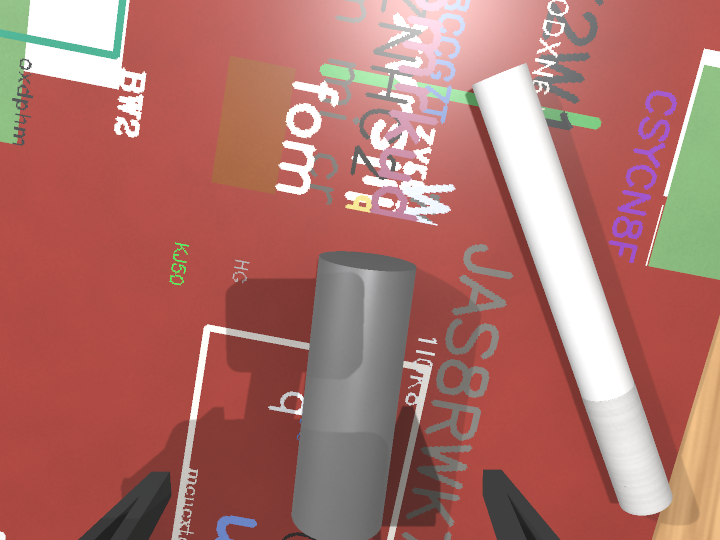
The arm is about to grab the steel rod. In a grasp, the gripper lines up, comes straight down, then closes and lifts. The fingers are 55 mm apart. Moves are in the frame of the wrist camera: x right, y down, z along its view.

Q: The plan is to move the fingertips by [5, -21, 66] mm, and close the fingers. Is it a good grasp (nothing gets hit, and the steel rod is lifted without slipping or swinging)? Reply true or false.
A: false

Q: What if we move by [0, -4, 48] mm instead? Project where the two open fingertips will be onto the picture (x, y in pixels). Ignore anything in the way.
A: [225, 403] and [446, 402]
